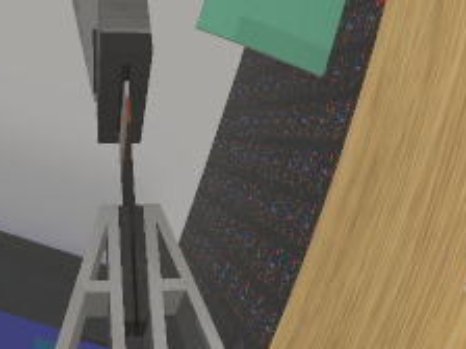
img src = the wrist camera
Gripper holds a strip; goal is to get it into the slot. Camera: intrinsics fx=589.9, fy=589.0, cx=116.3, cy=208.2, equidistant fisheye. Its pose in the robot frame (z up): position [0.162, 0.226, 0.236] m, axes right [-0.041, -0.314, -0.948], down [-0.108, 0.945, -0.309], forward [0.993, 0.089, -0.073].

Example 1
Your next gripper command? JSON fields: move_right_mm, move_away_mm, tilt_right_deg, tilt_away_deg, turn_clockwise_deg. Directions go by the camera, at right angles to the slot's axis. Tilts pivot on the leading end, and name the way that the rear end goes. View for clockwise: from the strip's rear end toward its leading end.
{"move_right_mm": 0.0, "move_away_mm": 0.0, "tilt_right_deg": 0, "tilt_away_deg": 0, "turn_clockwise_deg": 0}

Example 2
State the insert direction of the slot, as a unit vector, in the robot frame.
[0.56, -0.78, 0.27]

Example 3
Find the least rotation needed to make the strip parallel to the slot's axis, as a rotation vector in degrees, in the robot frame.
[0, 0, 0]

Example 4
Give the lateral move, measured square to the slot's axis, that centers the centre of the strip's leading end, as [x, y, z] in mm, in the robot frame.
[0.0, 0.0, 0.0]
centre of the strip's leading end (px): (123, 115)
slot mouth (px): (122, 101)
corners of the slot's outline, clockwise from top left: (121, 65), (129, 65), (123, 132), (116, 133)
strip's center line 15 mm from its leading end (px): (126, 175)
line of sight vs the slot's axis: 52°
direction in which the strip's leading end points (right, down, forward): [-0.04, -0.88, 0.47]
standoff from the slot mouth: 4 mm
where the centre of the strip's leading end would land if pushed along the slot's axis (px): (122, 101)
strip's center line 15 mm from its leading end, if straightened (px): (126, 175)
